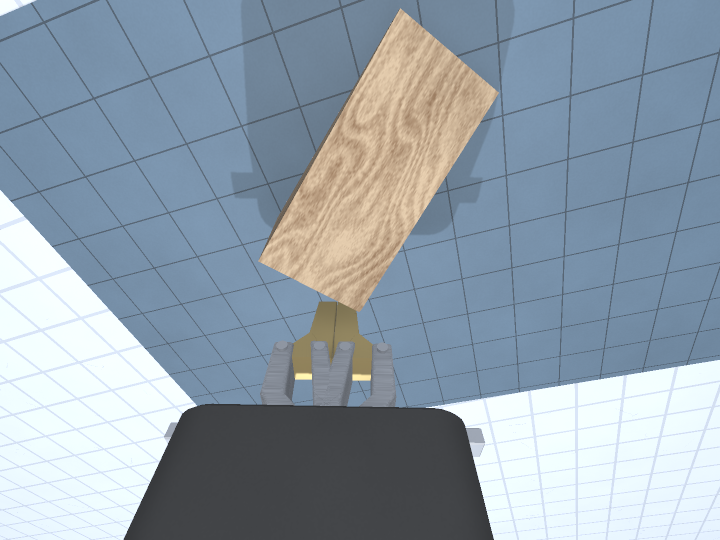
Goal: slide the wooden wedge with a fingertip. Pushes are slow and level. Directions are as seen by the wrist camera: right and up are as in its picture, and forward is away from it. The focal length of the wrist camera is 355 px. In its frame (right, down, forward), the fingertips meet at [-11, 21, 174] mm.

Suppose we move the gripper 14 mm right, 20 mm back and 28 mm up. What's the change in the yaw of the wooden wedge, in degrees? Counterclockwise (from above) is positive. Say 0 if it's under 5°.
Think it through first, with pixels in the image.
The push goes from [337, 312] to [367, 252].
In the image, it goes mostly up.
The center of mass is at [358, 197]. Projected to the push's height, it's at [357, 206].
The push's line passes right of the center of mass.
Pushing up, right of the center of mass, turns it counterclockwise.
Answer: 17

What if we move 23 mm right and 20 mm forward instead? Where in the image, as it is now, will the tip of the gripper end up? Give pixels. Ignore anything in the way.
[381, 308]
